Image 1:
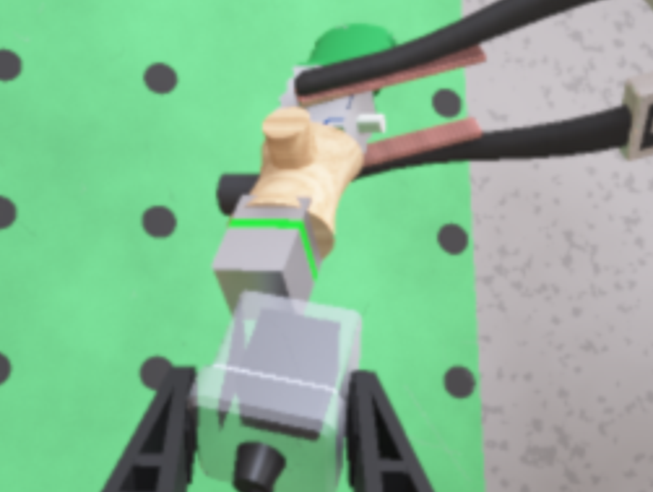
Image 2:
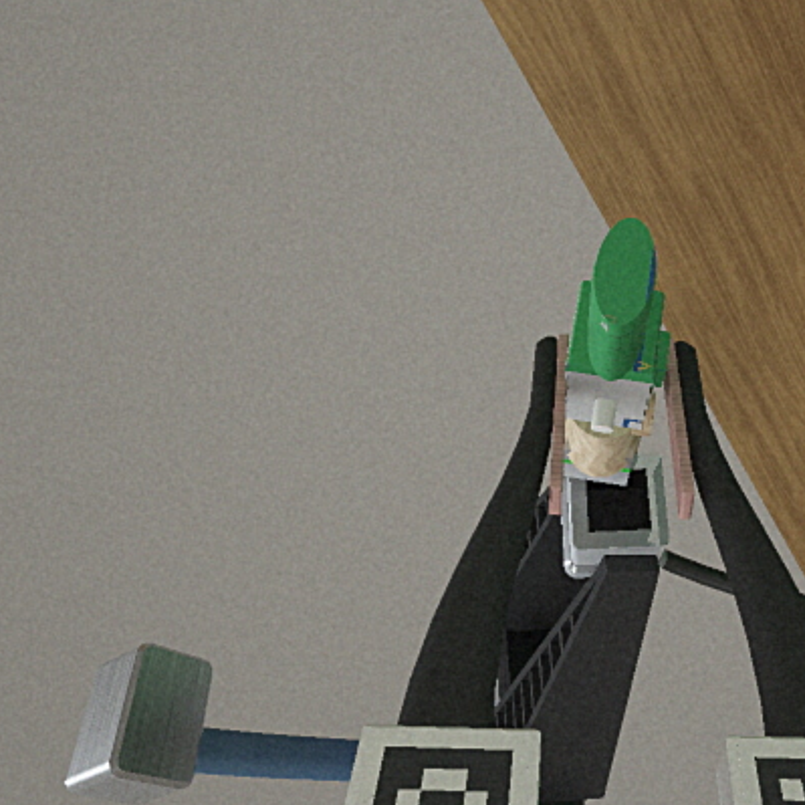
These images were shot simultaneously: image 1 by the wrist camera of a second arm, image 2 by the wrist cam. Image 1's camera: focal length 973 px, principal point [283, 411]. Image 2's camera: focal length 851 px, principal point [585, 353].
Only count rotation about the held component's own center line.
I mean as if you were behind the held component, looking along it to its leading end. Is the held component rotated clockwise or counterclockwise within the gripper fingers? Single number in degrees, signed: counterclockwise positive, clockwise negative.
-7
